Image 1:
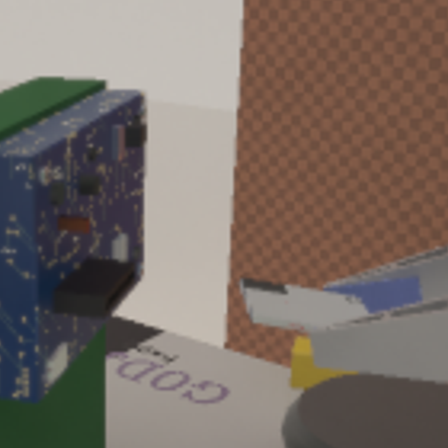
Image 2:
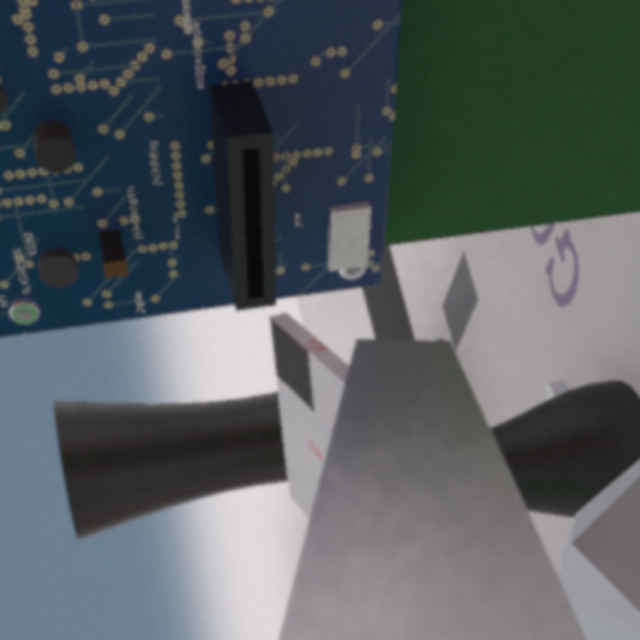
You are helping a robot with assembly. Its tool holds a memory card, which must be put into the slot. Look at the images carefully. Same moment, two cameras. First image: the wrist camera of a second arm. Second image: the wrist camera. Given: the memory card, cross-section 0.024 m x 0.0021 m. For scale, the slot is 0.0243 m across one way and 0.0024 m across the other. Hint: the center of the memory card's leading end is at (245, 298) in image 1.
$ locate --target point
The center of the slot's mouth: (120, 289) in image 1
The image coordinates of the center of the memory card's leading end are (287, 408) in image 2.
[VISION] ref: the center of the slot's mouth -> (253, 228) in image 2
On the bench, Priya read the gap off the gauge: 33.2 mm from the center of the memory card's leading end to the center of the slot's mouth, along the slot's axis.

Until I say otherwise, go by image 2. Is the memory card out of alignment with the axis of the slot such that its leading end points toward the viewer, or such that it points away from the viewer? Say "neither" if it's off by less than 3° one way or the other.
Away
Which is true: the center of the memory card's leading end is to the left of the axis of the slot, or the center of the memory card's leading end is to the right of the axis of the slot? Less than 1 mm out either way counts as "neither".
Left
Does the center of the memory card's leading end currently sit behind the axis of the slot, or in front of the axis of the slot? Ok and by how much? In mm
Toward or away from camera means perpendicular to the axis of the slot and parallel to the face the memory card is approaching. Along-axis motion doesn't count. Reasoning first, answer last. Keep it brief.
Image 2: leading end at (287, 408), slot at (253, 228)
Image 1: leading end at (245, 298), slot at (120, 289)
Let g be the gap along the axis, d the offset away from image 2's camera, and s the offset to the right in image 2
s ≈ -2.9 mm
In image 2 it looks 21.0 mm out along the axis: 0.59 g + 0.81 d + 0.01 s = 21.0
In image 1 it looks 31.1 mm out along the axis: 0.96 g - 0.22 d + 0.15 s = 31.1
Solving: g = 33.2 mm, d = 1.7 mm
Final answer: 1.7 mm behind
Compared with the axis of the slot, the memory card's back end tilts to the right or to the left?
Right
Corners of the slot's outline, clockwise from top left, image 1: (133, 270), (133, 278), (106, 310), (106, 301)
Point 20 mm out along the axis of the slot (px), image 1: (195, 298)
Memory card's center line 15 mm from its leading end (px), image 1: (304, 308)
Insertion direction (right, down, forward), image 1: [-0.95, -0.12, 0.29]
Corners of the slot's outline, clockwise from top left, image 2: (241, 149), (259, 147), (264, 297), (247, 299)
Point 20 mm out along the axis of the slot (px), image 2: (283, 319)
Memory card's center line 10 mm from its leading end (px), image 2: (320, 442)
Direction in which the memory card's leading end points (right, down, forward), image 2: [-0.38, -0.46, 0.80]
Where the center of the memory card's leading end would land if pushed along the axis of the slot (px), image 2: (237, 245)
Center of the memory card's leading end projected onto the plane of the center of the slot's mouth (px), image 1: (118, 283)
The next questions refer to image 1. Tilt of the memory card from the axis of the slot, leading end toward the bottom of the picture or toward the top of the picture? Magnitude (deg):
3° up
